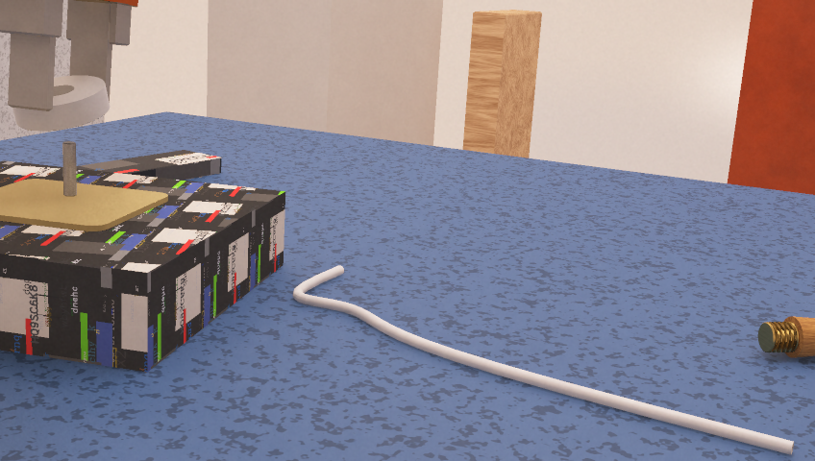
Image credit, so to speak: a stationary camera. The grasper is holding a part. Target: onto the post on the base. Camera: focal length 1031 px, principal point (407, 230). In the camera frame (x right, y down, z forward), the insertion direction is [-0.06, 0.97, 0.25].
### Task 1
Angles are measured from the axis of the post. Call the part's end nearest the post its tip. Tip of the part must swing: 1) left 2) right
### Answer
1
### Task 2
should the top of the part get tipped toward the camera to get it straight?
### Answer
no
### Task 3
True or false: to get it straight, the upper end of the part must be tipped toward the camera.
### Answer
False
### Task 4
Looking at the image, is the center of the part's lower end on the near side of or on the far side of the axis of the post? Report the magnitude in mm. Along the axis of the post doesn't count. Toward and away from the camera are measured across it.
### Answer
Can't tell exactly from this view: somewhere between 2.0 mm to the near side and 11.0 mm to the far side. I'd look again from closer, or from another side.
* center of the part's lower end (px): (63, 114)
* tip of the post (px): (69, 142)
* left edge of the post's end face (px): (63, 142)
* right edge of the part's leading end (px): (109, 106)
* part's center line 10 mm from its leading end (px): (59, 96)
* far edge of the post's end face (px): (69, 141)
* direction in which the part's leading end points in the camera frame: [0.07, 0.89, 0.46]
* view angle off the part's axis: 72°
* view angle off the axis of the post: 80°
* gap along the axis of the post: 14.4 mm
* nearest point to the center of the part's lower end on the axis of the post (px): (68, 115)
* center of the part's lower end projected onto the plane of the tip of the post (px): (64, 140)
